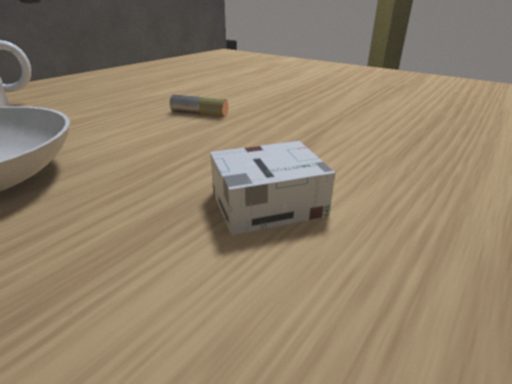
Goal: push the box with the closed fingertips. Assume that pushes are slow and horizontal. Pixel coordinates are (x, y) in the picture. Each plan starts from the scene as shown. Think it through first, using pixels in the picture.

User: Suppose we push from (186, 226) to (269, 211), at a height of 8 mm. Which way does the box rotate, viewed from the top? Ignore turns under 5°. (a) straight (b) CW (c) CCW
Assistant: Center of mass: (268, 183)
Looking along the push, its line passes 21 mm right of the center of mass.
Pushing on the right turns it counterclockwise.
Answer: c

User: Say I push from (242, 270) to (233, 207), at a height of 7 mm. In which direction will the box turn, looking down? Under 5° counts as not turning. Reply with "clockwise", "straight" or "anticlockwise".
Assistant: Center of mass: (268, 183)
Looking along the push, its line passes 26 mm left of the center of mass.
Pushing on the left turns it clockwise.
Answer: clockwise

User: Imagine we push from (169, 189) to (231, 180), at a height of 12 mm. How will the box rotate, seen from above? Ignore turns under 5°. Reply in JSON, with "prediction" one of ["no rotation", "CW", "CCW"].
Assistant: Center of mass: (268, 183)
Looking along the push, its line passes 20 mm left of the center of mass.
Pushing on the left turns it clockwise.
Answer: {"prediction": "CW"}

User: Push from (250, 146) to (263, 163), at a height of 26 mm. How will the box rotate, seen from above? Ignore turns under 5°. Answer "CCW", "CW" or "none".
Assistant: Center of mass: (268, 183)
Looking along the push, its line passes 1 mm left of the center of mass.
That leaves almost no lever to turn it.
Answer: none

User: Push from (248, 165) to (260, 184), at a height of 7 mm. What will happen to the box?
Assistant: Center of mass: (268, 183)
The line of the push goes through the center of mass.
That leaves almost no lever to turn it.
Answer: It slides along with almost no turn.

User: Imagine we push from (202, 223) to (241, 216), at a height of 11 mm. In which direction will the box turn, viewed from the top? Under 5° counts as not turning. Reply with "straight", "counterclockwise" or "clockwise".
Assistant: Center of mass: (268, 183)
Looking along the push, its line passes 26 mm right of the center of mass.
Pushing on the right turns it counterclockwise.
Answer: counterclockwise
